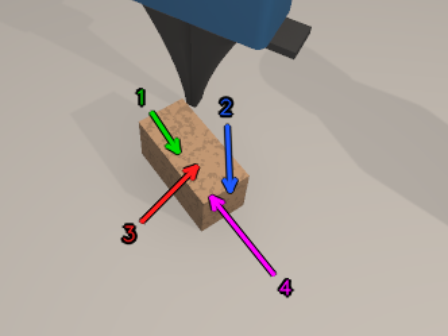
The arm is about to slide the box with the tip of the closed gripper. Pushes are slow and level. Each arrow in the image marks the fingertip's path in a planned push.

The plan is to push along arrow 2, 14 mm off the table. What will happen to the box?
It slides, and turns clockwise by about 20° (seen from above).
